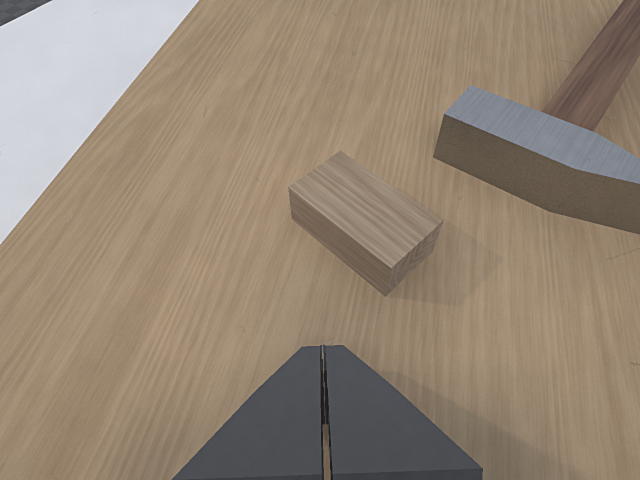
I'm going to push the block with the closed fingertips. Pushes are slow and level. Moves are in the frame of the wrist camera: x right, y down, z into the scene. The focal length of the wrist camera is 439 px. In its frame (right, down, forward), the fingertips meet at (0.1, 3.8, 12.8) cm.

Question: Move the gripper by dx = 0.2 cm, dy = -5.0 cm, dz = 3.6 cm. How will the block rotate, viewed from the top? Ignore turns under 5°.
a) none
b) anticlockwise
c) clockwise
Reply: c
